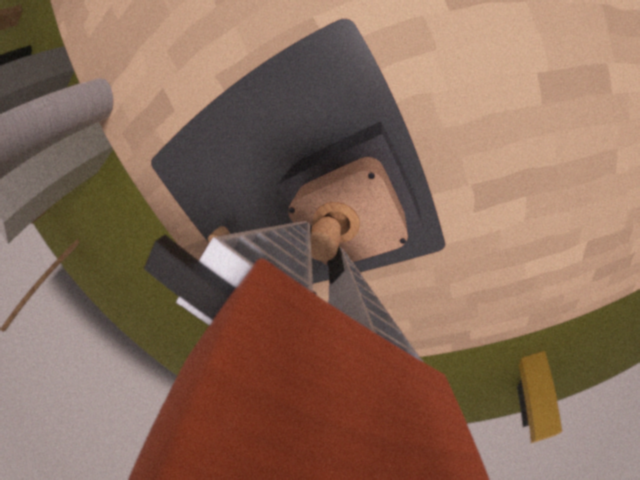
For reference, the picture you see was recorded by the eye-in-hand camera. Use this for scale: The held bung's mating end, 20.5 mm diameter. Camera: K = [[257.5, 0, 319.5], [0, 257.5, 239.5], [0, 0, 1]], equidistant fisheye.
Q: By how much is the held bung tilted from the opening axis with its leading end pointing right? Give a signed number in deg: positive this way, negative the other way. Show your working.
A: Leading end at (328, 227)
20 mm back along its center line: (320, 244)
If it were straight, that would be at (323, 245)
The difference has a component of 2.7 px left
At about 1.62 px/mm, that's 2.7 / 1.62 = 1.7 mm
Its tail end leans asin(1.7 / 20) = 5° that way, so its leading end points right
So: +5

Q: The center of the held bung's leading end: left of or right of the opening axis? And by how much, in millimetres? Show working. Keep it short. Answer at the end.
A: Leading end at (328, 227), opening at (336, 223)
Gap along the axis ≈ 9.6 mm
Pushed straight in, it lands at (331, 219)
Its miss has a component of 5.9 px left
Scale that way ≈ 1.41 px/mm
Offset = 5.9 / 1.41 = 4.2 mm
So: left, 4.2 mm

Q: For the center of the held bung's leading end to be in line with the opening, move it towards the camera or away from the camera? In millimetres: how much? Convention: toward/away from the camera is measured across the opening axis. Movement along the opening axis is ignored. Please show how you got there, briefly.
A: Leading end at (328, 227), opening at (336, 223)
Gap along the axis ≈ 9.6 mm
Pushed straight in, it lands at (331, 219)
Its miss has a component of 2.6 px towards the camera
Scale that way ≈ 1.16 px/mm
Offset = 2.6 / 1.16 = 2.2 mm
So: away, 2.2 mm

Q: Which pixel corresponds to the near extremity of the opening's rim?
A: (339, 211)

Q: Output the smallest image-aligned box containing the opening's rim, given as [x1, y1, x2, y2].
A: [321, 211, 350, 235]

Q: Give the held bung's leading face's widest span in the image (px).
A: 24 px

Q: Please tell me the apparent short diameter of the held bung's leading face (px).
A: 20 px

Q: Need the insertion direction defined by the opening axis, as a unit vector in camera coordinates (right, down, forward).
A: [0.20, -0.60, 0.77]

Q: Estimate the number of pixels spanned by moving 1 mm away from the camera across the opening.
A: 1.2

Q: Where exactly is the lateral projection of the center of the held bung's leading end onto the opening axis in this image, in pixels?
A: (333, 231)
